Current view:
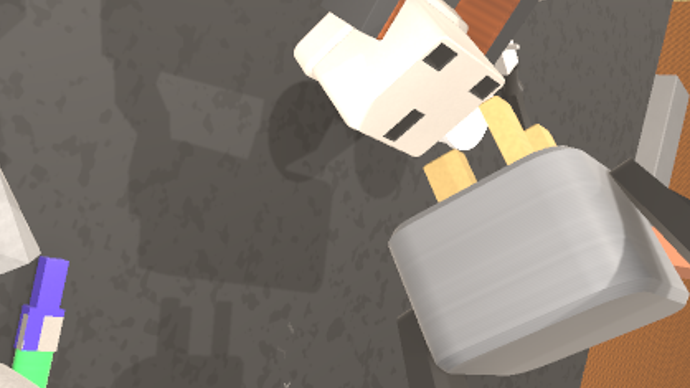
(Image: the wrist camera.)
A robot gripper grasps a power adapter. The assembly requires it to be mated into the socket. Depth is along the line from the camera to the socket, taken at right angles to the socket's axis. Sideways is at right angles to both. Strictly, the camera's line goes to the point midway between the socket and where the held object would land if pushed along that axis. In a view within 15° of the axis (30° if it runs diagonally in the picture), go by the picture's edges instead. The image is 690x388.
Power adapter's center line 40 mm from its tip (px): [562, 325]
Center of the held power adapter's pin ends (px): [473, 140]

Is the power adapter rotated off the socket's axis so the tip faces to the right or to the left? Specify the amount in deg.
Right, 11°

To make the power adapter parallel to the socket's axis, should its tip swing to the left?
Yes
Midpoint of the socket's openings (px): [429, 103]
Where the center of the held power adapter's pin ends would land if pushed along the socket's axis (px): [438, 95]

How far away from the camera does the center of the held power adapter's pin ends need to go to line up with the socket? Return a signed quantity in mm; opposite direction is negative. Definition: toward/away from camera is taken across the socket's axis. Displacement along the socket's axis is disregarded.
0.4

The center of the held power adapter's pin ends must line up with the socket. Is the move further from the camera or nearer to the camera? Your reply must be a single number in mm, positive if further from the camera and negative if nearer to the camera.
0.4
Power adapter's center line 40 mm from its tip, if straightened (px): [599, 304]
